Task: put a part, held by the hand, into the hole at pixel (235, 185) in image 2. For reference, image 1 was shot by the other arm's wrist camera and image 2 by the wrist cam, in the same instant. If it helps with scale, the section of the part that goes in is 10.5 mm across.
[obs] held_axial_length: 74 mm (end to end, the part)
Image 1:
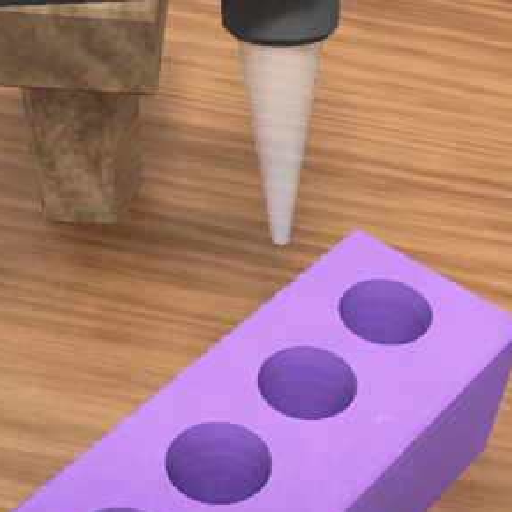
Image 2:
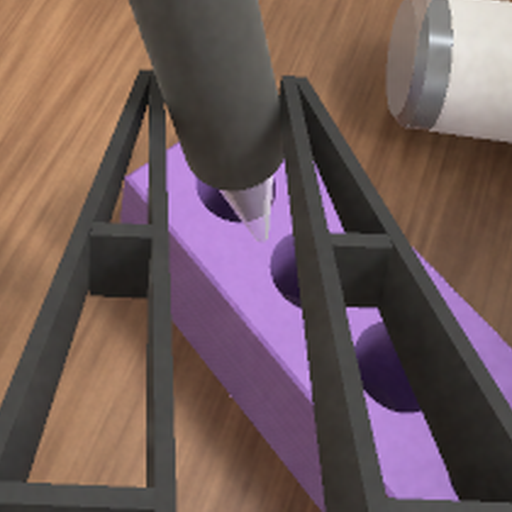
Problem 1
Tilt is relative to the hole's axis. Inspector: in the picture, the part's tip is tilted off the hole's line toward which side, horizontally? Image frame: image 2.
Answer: Right

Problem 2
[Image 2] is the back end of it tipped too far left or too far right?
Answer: left

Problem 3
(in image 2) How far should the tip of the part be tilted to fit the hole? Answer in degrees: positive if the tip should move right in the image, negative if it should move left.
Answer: -15°

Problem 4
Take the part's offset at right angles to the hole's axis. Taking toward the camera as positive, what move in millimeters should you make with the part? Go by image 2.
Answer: -16.1 mm

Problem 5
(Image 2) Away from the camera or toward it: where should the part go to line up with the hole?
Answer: Away from it

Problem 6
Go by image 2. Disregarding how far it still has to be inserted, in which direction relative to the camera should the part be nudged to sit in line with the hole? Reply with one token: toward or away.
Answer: away

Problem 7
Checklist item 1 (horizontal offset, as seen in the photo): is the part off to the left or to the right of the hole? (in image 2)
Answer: Right
